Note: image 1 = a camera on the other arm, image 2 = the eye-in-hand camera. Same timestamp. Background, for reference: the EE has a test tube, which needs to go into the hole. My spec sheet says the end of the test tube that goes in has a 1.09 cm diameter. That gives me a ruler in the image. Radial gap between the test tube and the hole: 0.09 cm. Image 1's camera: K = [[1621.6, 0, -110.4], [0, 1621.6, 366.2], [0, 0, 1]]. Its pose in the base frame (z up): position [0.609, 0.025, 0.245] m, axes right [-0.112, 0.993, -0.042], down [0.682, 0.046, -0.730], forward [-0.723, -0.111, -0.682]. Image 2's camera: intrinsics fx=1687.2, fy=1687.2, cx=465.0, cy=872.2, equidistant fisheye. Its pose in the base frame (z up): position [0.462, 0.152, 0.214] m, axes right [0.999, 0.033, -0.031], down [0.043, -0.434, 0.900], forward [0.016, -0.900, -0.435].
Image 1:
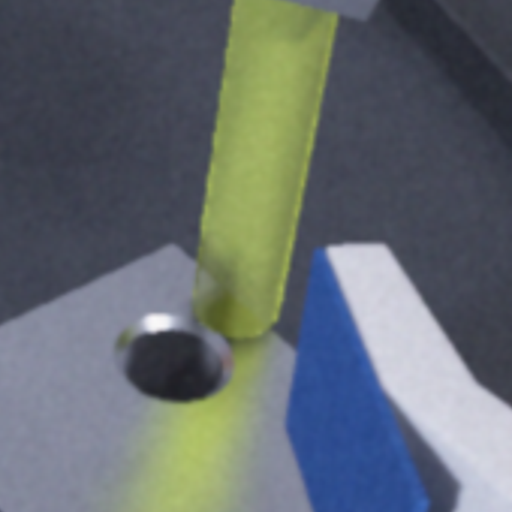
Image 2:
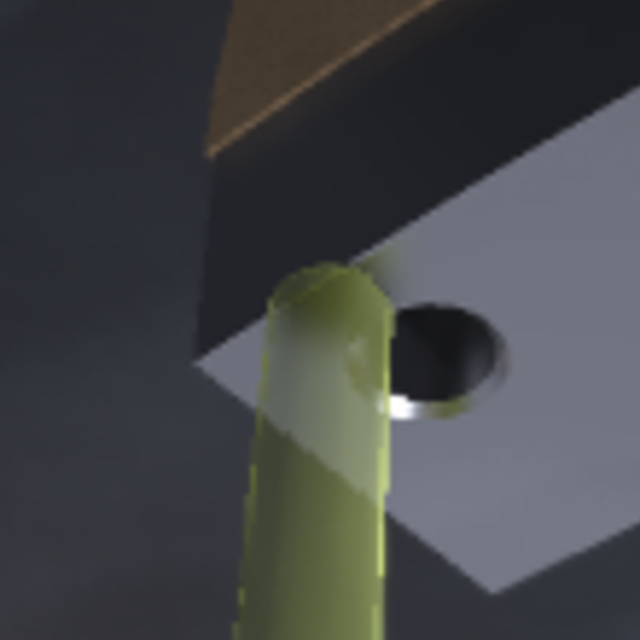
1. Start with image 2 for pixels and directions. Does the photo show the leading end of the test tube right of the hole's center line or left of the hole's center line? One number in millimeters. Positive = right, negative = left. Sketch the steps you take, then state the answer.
Tip at [330, 305], hole at [428, 363]
Gap along the axis ≈ 0.4 mm
Pushed straight in, it lands at [330, 303]
Its miss has a component of 97.9 px left
Scale that way ≈ 11.16 px/mm
Offset = 97.9 / 11.16 = 8.8 mm
Answer: -8.8
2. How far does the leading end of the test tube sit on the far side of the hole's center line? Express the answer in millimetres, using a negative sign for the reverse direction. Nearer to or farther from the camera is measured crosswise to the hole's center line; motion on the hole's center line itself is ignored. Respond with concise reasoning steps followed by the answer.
Image 2: tip at [330, 305], hole at [428, 363]
Image 1: tip at [234, 311], hole at [173, 358]
Let g be the gap along the axis, d the offset away from image 2's camera, and s the offset to the right in image 2
s ≈ -8.8 mm
In image 2 it looks -5.5 mm out along the axis: 0.69 g + 0.72 d + 0.03 s = -5.5
In image 1 it looks 6.3 mm across the axis (right is positive): -0.99 d + 0.14 s = 6.3
Solving: g = 0.4 mm, d = -7.6 mm
Answer: -7.6
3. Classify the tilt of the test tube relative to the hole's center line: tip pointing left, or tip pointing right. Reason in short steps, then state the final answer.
Tip at [330, 305]
30 mm back along its center line: [311, 575]
If it were straight, that would be at [324, 567]
The difference has a component of 13.2 px left
At about 12.98 px/mm, that's 13.2 / 12.98 = 1.0 mm
Its tail end leans asin(1.0 / 30) = 2° that way, so its tip points right
Answer: Right
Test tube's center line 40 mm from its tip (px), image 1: [279, 44]
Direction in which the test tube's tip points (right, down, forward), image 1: [0.03, 0.71, 0.71]
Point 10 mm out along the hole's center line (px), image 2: [431, 442]
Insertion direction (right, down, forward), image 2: [-0.03, -0.88, 0.48]
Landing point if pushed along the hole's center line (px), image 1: [233, 313]
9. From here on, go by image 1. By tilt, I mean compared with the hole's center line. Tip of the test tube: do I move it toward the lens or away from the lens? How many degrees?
Away from the lens, 2°
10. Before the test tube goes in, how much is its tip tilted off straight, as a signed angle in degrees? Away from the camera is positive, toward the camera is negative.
-2°
